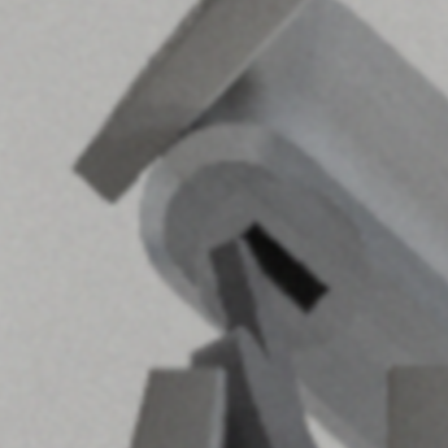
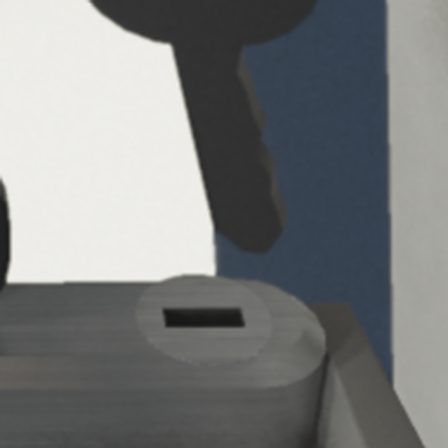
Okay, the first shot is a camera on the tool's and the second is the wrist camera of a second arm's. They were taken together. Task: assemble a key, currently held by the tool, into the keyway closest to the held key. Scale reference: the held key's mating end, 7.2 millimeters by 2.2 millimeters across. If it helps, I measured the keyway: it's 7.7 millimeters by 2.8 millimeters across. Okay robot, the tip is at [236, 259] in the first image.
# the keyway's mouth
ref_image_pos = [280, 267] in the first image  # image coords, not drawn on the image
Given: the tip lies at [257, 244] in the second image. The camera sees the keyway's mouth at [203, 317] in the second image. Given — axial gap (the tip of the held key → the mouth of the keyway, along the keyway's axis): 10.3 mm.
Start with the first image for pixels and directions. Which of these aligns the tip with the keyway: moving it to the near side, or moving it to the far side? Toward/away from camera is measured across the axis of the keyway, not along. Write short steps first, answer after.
The first image: tip at [236, 259], keyway at [280, 267]
The second image: tip at [257, 244], keyway at [203, 317]
Let g be the gap along the axis, d the offset away from the first image's camera, and s the offset to the right in the first image
s ≈ -3.2 mm
In the first image it looks 0.5 mm out along the axis: 0.32 g + 0.95 d + 0.02 s = 0.5
In the second image it looks 7.4 mm out along the axis: 0.75 g + 0.54 d - 0.38 s = 7.4
Solving: g = 10.3 mm, d = -2.9 mm
Final answer: Far side
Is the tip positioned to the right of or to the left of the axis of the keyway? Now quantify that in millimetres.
3.2 mm left
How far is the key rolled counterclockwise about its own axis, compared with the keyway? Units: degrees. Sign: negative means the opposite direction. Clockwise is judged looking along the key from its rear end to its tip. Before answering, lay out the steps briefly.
Across its tip, its midline runs from [222, 266] to [250, 252]
Matched to the keyway, that would run from [226, 270] to [247, 248]
So it's rolled about 21° clockwise
Final answer: -21
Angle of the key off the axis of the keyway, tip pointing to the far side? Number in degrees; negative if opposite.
-3
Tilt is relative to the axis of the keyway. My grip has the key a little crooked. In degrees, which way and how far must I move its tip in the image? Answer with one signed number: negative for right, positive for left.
-14°
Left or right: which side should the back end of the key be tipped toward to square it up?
Left
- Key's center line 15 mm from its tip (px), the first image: [260, 355]
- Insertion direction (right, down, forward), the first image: [0.12, -0.15, 0.98]
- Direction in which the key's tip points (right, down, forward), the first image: [-0.11, -0.28, 0.96]
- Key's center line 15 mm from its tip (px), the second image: [231, 123]
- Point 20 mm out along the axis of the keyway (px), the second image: [219, 153]
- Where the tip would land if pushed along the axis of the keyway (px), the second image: [248, 327]
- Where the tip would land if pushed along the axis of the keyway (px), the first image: [253, 218]
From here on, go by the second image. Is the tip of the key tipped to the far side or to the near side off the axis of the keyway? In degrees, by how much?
6 deg to the far side
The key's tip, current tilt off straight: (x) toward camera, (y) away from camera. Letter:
y
